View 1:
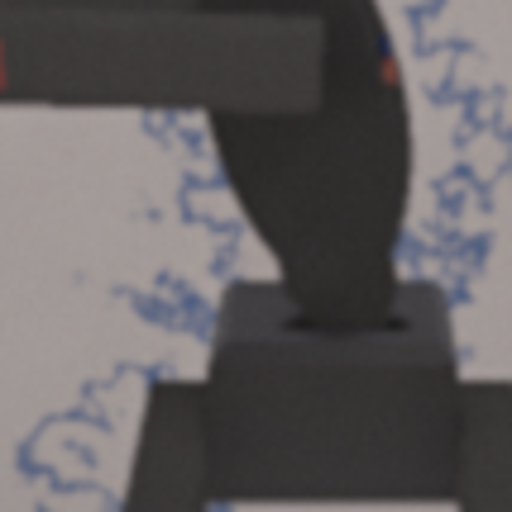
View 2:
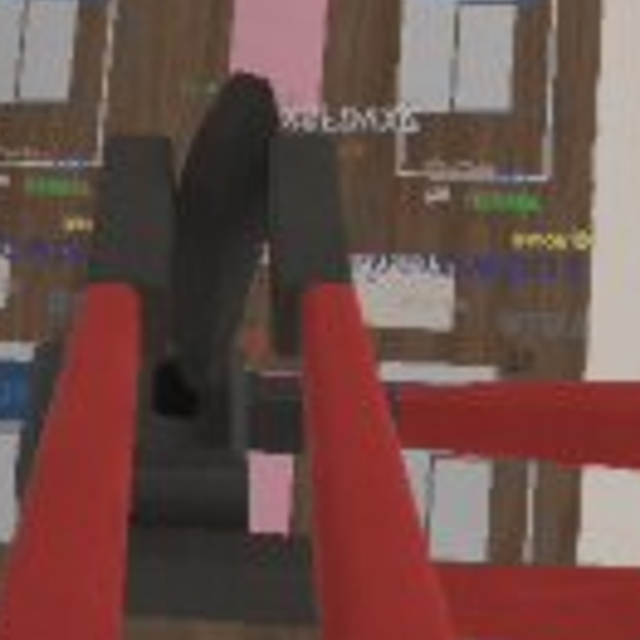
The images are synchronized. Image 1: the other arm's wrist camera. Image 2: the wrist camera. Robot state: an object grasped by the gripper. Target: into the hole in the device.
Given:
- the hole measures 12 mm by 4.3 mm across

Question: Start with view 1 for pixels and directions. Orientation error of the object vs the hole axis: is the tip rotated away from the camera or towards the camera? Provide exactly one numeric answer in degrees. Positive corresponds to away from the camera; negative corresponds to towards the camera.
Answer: 5
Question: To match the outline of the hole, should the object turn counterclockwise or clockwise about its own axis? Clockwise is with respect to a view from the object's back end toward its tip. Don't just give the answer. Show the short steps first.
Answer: Across its tip, its midline runs from [323, 326] to [388, 322]
Matched to the hole, that would run from [321, 331] to [389, 317]
So it's rolled about 20° clockwise
Final answer: counterclockwise
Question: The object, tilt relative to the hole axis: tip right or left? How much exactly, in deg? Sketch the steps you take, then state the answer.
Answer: Tip at [355, 324]
10 mm back along its center line: [333, 226]
If it were straight, that would be at [355, 221]
The difference has a component of 22.3 px left
At about 10.87 px/mm, that's 22.3 / 10.87 = 2.1 mm
Its back end leans asin(2.1 / 10) = 12° that way, so its tip points right
Final answer: 12 degrees right
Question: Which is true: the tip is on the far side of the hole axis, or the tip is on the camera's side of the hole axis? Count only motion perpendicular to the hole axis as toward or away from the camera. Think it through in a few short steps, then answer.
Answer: View 1: tip at [355, 324], hole at [346, 322]
View 2: tip at [207, 374], hole at [176, 385]
Let g be the gap along the axis, d the offset away from view 1's camera, and s the offset to the right in view 1
s ≈ 0.9 mm
In view 1 it looks -0.2 mm out along the axis: 0.95 g + 0.31 d = -0.2
In view 2 it looks 3.3 mm across the axis (right is positive): -1.0 d + 0.04 s = 3.3
Solving: g = 0.9 mm, d = -3.3 mm
Final answer: camera's side
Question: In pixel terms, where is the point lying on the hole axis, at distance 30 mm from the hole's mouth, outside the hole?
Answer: [346, 7]
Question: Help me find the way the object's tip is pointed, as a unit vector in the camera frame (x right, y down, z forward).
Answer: [0.21, 0.88, 0.43]
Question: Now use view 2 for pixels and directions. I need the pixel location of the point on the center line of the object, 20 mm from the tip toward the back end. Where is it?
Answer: [221, 232]
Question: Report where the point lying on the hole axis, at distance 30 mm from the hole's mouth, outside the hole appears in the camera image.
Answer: [171, 131]
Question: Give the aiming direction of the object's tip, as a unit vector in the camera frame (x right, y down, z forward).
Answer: [-0.07, 0.76, 0.64]
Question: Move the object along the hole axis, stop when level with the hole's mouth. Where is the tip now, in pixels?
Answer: [207, 381]
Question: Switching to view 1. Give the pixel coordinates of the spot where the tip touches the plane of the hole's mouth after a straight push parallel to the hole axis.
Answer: [355, 332]
